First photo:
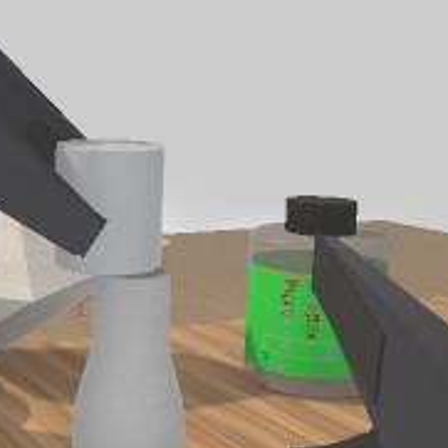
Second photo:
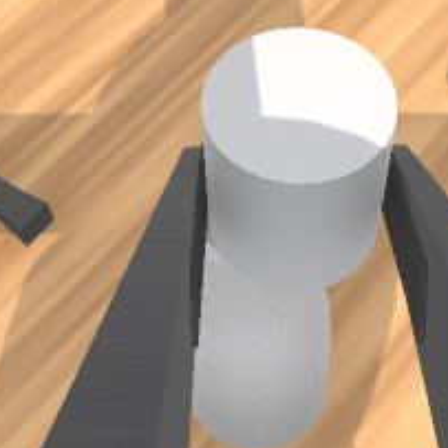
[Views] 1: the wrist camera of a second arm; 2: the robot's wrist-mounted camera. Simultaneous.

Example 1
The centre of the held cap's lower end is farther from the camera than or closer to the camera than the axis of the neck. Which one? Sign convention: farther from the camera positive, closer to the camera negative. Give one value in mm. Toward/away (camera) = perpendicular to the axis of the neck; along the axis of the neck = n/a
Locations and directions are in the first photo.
-6
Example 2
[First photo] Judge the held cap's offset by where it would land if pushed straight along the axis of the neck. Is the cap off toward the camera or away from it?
toward
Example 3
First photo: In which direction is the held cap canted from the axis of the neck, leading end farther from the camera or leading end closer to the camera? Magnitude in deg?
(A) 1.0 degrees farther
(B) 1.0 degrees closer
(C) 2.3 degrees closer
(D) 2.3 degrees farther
D
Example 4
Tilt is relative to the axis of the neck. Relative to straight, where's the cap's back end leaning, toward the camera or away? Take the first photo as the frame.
It's leaning toward the camera.
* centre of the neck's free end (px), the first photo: [132, 269]
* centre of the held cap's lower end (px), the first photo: [107, 263]
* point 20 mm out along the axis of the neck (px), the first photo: [134, 185]
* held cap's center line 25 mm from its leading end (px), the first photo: [110, 154]
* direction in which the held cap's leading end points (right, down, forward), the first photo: [-0.03, 0.98, 0.20]
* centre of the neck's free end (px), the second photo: [242, 208]
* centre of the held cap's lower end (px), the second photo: [293, 217]
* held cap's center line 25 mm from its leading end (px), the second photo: [298, 112]
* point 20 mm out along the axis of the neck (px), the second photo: [234, 130]
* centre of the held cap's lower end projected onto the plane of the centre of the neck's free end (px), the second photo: [293, 226]
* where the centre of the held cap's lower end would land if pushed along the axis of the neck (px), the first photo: [107, 274]
